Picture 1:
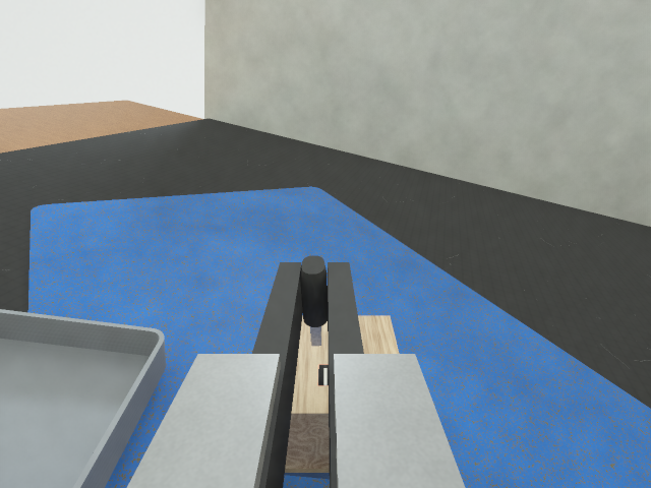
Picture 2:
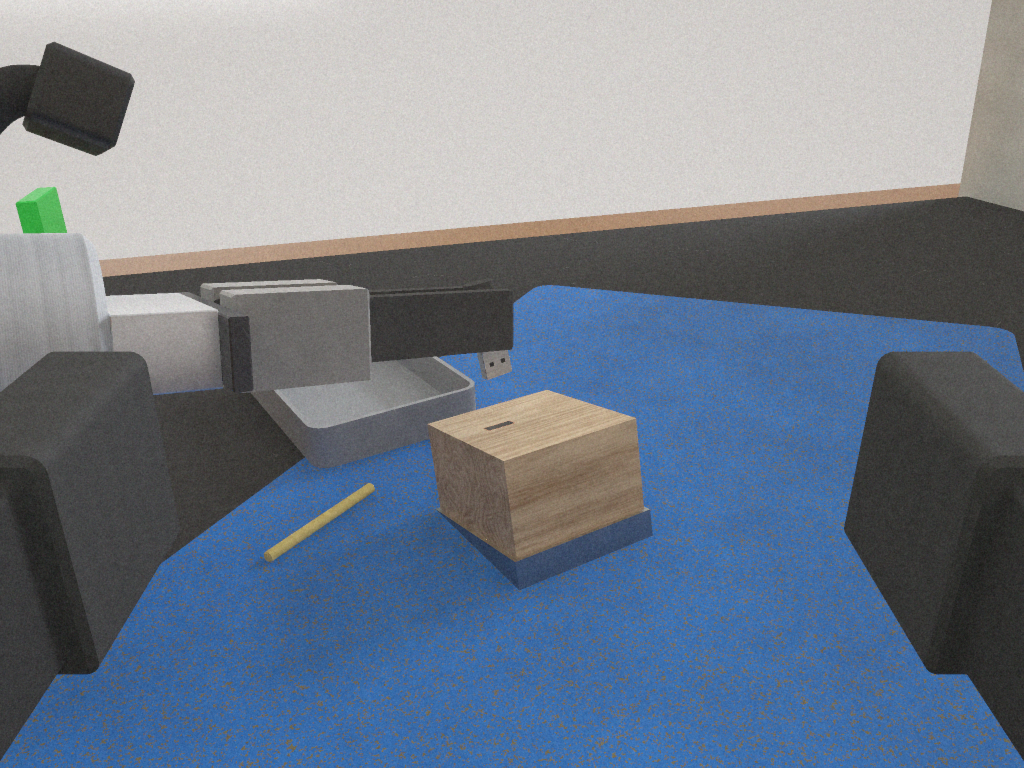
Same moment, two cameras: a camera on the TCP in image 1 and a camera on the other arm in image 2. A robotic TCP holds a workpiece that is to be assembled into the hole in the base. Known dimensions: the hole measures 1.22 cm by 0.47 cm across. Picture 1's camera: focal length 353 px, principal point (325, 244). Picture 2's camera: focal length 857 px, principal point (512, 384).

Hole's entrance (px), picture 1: (323, 374)
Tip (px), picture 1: (316, 335)
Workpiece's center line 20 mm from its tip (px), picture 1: (315, 301)
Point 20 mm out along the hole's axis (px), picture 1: (323, 342)
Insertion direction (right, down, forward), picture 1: [0.00, 0.88, 0.47]
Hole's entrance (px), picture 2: (499, 425)
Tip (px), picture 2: (497, 374)
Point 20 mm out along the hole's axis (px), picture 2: (493, 378)
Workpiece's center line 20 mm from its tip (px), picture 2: (487, 327)
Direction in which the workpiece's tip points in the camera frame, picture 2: [0.20, 0.94, 0.28]
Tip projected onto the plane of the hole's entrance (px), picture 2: (503, 421)
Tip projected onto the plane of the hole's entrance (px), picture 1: (317, 368)
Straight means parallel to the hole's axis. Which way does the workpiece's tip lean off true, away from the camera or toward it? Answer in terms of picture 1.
Away
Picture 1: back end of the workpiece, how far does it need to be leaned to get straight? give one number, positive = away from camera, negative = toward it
+5°
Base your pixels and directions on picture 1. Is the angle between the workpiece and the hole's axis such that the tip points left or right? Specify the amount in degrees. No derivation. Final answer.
1 degree right
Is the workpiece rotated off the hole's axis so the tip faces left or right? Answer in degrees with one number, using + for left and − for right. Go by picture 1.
-1
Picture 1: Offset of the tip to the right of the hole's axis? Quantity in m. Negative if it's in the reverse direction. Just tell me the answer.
-0.0029
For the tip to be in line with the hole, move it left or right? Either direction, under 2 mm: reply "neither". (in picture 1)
Right
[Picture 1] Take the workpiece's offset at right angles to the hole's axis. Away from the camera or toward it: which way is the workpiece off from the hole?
away
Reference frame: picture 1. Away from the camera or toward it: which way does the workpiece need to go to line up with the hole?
toward
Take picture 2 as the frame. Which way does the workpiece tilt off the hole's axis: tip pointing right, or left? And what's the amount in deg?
5 degrees right
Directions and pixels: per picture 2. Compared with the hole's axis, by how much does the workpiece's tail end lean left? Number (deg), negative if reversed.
5
